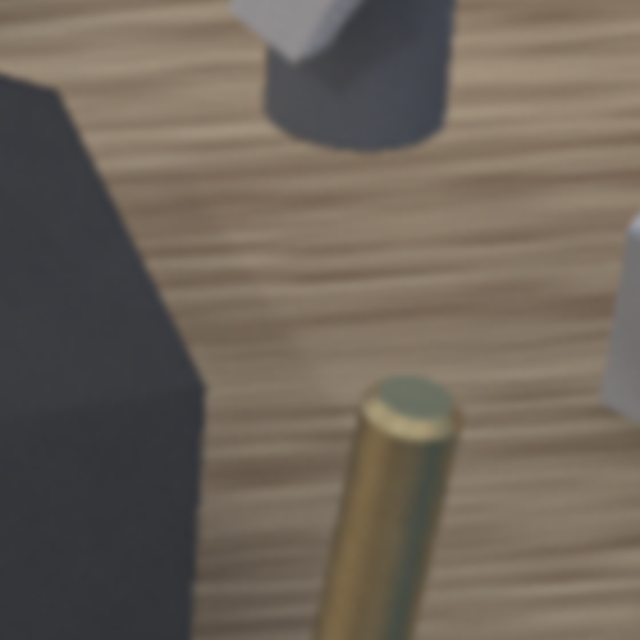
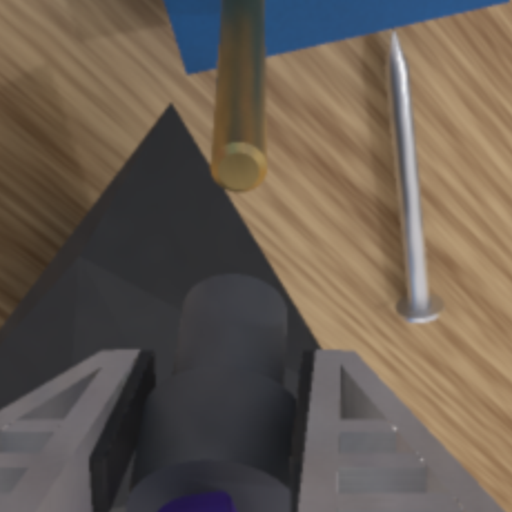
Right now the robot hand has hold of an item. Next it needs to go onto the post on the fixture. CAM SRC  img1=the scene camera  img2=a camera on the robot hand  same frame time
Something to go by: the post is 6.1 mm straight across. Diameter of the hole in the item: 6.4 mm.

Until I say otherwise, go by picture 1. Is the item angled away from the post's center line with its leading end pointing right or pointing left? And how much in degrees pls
right, 6°
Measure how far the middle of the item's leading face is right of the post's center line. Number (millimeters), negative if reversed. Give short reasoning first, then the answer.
Leading end at (354, 117), post at (415, 397)
Gap along the axis ≈ 15.7 mm
Pushed straight on, it lands at (309, 341)
Its miss has a component of 114.3 px left
Scale that way ≈ 17.04 px/mm
Offset = 114.3 / 17.04 = 6.7 mm
Final answer: -6.7
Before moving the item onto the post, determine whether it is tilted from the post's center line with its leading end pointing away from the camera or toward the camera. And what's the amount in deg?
toward, 7°
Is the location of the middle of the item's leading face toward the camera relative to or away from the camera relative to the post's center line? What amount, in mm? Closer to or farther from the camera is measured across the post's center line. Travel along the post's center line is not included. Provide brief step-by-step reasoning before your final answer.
Picture 1: leading end at (354, 117), post at (415, 397)
Picture 2: leading end at (235, 311), post at (238, 171)
Let g be the gap along the axis, d the offset away from picture 1's camera, and s the offset to the right in picture 1
s ≈ -6.7 mm
In picture 1 it looks 14.8 mm out along the axis: 0.83 g + 0.56 d + 0.01 s = 14.8
In picture 2 it looks 0.0 mm across the axis (right is positive): -0.89 d - 0.46 s = 0.0
Solving: g = 15.6 mm, d = 3.5 mm
Final answer: away, 3.5 mm
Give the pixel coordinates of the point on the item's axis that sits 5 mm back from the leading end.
(360, 36)
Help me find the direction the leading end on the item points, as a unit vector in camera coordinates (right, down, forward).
[-0.05, 0.92, 0.39]
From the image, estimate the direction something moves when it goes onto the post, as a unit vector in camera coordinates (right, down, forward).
[-0.14, 0.85, 0.50]
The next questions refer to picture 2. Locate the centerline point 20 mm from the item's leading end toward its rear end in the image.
(219, 465)
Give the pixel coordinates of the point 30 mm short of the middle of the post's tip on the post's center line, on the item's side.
(234, 332)
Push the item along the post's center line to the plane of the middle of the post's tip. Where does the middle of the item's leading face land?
(237, 231)
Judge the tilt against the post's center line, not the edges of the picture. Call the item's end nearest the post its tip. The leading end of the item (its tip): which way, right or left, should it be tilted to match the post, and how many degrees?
Left, 3°
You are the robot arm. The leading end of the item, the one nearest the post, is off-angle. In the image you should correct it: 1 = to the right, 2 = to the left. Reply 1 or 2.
2
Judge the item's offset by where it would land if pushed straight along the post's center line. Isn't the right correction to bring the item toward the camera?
Yes
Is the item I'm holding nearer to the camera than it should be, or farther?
It's farther than it should be.
